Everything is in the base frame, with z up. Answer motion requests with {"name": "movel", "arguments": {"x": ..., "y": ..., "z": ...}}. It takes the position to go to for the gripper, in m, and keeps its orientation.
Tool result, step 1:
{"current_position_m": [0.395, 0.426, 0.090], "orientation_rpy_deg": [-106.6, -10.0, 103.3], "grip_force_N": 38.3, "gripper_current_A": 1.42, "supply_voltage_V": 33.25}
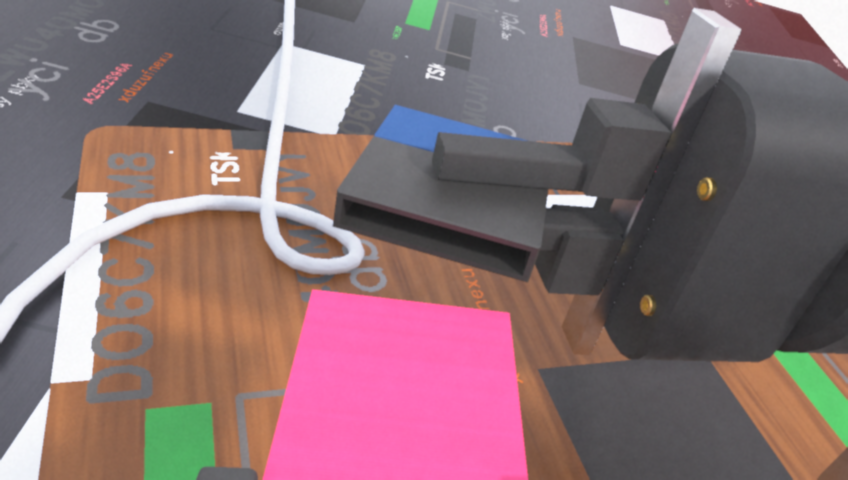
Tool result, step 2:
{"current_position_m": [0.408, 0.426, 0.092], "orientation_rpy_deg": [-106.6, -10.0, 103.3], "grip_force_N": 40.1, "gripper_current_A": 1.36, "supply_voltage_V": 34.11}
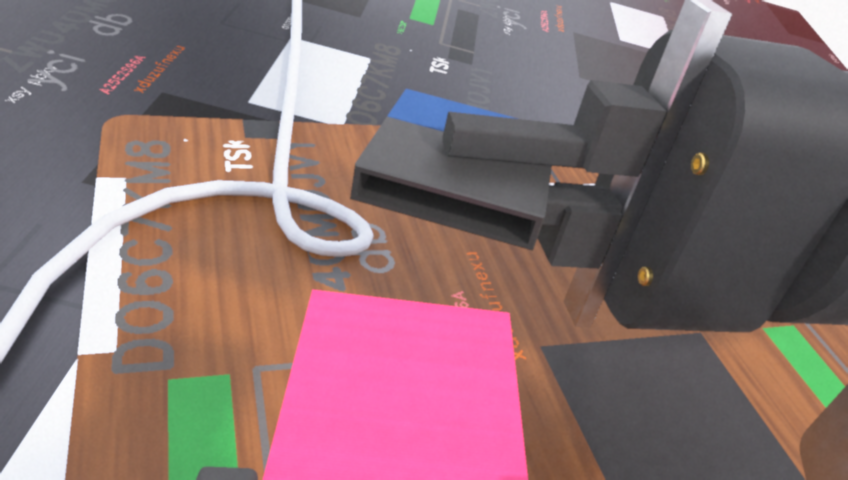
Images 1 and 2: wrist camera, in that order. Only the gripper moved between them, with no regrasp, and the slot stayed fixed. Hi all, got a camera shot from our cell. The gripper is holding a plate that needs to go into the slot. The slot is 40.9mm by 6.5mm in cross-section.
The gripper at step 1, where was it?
[0.395, 0.426, 0.090]
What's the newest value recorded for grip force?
40.1 N
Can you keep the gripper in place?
{"name": "movel", "arguments": {"x": 0.408, "y": 0.426, "z": 0.092}}
